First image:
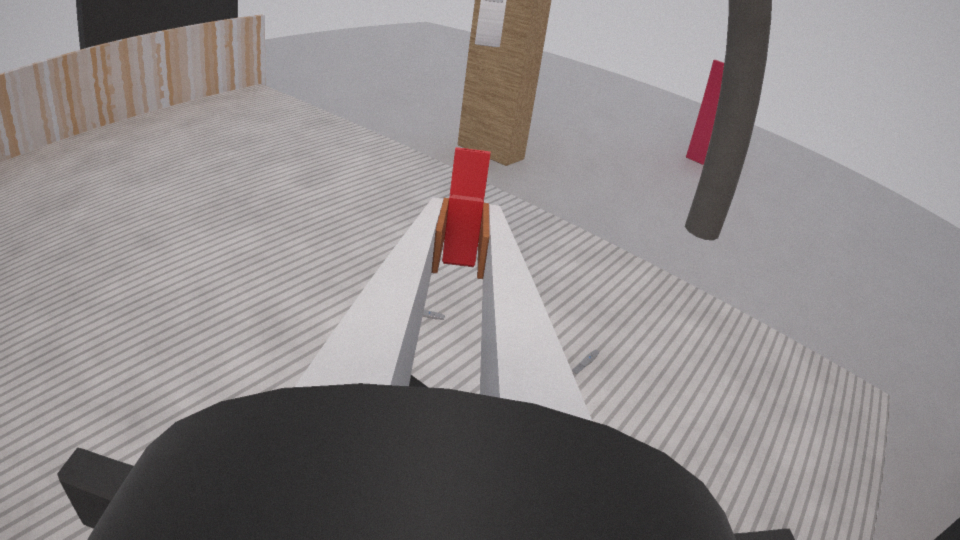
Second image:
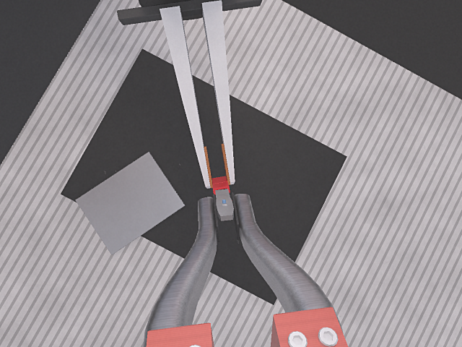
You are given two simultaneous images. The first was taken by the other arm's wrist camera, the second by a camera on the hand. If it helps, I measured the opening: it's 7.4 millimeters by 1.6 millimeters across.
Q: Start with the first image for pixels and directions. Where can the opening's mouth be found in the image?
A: (472, 150)

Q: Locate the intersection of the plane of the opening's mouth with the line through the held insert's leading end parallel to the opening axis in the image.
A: (472, 154)

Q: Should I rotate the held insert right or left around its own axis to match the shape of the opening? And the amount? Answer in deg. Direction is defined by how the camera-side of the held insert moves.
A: Right, 4°

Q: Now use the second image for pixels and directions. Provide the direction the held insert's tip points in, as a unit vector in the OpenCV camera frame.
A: [-0.08, -0.22, 0.97]

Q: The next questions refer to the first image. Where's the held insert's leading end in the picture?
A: (487, 45)

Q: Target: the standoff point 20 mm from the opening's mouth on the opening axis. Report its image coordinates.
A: (482, 81)

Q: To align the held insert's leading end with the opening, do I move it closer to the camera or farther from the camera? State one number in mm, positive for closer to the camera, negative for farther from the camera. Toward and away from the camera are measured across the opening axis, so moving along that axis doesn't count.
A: -6.7

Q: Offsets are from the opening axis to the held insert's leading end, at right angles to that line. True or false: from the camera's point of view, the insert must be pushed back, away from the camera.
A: True

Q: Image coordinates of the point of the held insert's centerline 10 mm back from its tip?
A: (492, 9)

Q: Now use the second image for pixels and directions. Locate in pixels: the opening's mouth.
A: (221, 190)

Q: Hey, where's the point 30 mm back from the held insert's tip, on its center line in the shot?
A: (225, 210)

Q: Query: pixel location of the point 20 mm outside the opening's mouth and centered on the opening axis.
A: (223, 198)

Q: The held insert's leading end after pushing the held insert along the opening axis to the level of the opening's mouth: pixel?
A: (219, 179)

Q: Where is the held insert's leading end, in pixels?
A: (221, 190)

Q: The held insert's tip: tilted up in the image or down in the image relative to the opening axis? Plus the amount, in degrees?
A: Up, 3°

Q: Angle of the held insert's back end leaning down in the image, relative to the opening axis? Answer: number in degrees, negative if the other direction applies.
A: +3
